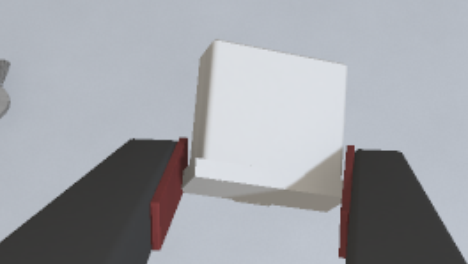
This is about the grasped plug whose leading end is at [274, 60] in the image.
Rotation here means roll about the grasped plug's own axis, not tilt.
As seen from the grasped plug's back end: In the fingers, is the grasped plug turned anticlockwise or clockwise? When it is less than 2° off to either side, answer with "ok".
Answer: clockwise

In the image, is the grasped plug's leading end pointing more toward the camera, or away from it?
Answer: away

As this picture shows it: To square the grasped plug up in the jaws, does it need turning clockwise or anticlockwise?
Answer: anticlockwise
